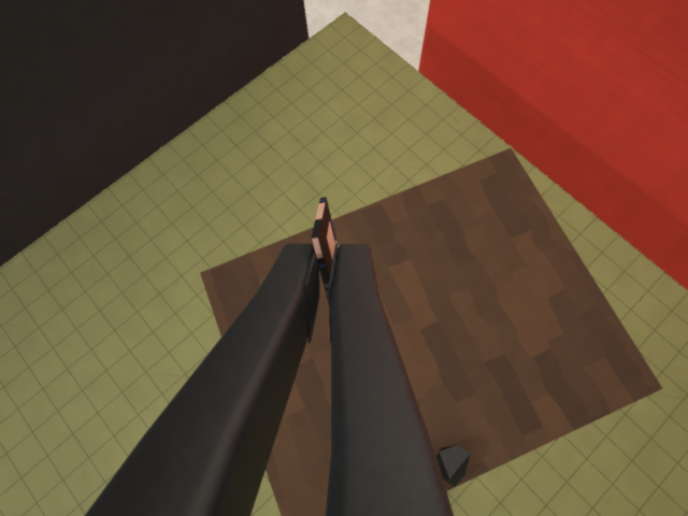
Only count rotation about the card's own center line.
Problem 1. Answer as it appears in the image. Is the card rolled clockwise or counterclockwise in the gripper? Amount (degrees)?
11° counterclockwise
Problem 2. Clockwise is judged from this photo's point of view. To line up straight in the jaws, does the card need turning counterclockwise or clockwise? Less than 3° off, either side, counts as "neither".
clockwise
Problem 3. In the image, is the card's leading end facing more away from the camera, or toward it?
away
